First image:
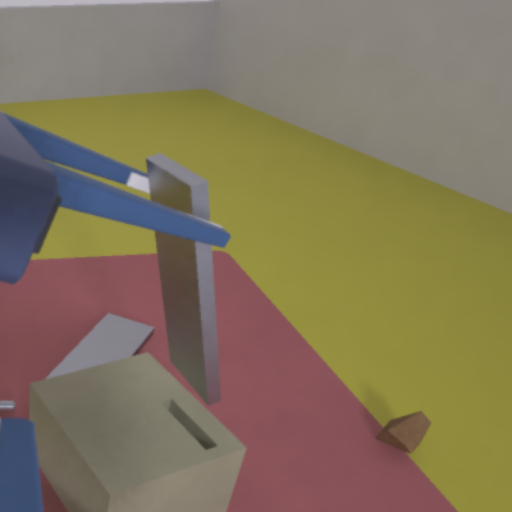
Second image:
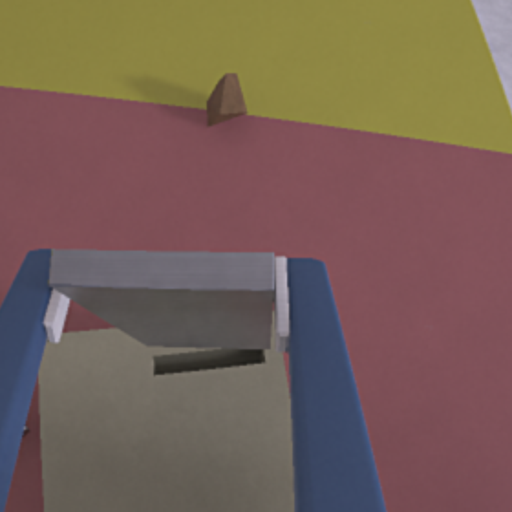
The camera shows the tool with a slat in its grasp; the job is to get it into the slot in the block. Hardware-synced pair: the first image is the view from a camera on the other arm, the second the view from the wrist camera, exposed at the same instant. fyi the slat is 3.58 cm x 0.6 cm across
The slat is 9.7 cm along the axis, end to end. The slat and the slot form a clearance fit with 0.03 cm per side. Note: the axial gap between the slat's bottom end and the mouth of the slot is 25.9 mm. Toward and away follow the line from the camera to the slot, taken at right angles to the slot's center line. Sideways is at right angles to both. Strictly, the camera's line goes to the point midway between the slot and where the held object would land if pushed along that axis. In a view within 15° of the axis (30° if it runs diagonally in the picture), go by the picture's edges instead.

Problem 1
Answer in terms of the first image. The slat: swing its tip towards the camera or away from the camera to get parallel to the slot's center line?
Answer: Towards

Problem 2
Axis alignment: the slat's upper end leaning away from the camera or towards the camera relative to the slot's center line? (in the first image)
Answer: Towards

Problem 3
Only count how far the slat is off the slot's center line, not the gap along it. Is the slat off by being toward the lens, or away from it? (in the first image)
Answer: Toward the lens, 1.4 mm.

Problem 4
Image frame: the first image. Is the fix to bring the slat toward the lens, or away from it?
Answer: Away from the lens, 1.4 mm.

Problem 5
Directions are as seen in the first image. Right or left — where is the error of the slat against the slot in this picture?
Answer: Left

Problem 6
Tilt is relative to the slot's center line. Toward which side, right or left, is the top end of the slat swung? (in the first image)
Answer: left

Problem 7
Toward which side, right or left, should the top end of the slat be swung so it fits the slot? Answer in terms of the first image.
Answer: right

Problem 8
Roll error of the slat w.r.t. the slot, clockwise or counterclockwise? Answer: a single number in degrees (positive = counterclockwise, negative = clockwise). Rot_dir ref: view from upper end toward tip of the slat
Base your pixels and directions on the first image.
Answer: -9

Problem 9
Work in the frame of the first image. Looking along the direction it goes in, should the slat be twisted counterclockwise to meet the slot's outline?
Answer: Yes.
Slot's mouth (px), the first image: (187, 422)
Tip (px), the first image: (194, 380)
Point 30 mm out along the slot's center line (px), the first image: (199, 371)
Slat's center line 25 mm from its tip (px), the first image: (190, 334)
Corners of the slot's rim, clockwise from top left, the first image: (159, 401), (171, 398), (218, 445), (205, 450)
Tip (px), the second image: (208, 338)
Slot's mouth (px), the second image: (208, 359)
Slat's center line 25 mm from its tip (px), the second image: (200, 327)
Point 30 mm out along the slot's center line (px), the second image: (207, 327)
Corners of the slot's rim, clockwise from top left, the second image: (152, 356), (262, 343), (265, 362), (154, 375)
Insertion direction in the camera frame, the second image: [0.00, 0.52, 0.85]
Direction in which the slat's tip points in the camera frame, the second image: [0.06, 0.30, 0.95]
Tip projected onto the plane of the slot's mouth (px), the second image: (209, 365)
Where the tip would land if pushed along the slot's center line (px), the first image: (184, 424)
